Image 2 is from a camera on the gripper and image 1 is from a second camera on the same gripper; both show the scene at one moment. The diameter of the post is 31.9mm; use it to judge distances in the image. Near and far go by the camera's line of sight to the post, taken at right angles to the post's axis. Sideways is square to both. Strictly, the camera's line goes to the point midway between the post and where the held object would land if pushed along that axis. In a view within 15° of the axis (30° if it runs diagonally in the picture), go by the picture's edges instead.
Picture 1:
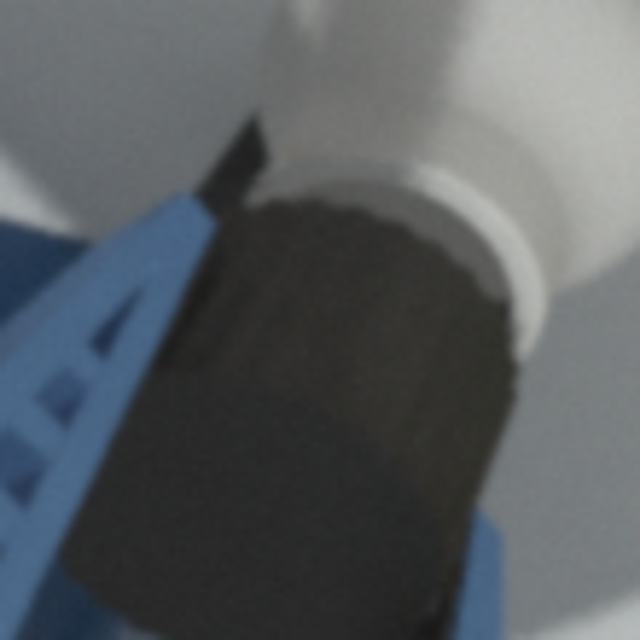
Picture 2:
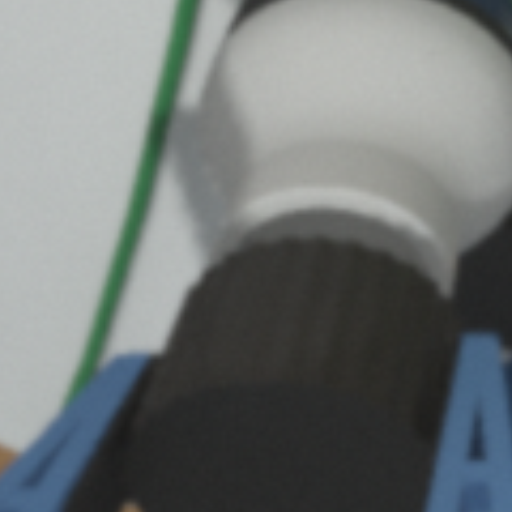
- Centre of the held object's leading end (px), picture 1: [335, 348]
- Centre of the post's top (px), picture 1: [384, 285]
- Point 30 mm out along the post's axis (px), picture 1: [258, 525]
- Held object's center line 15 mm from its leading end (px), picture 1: [271, 468]
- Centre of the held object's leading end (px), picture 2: [323, 337]
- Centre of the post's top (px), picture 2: [331, 280]
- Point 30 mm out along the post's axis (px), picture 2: [280, 472]
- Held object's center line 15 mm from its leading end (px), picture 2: [298, 433]
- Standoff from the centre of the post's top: 7.7 mm
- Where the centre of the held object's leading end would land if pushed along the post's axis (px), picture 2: [334, 294]
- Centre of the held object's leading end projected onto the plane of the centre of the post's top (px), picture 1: [364, 294]

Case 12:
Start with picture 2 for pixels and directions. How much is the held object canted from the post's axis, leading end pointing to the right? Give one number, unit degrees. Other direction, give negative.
0

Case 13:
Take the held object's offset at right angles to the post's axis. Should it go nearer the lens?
Yes

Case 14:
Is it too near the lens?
No
